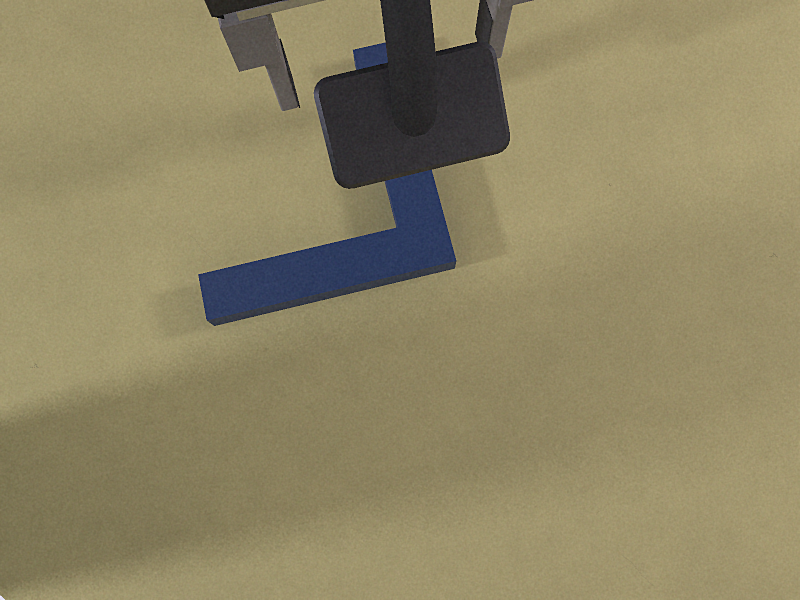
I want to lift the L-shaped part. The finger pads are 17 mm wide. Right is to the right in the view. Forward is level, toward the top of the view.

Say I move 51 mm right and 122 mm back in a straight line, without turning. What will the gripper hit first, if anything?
Nothing
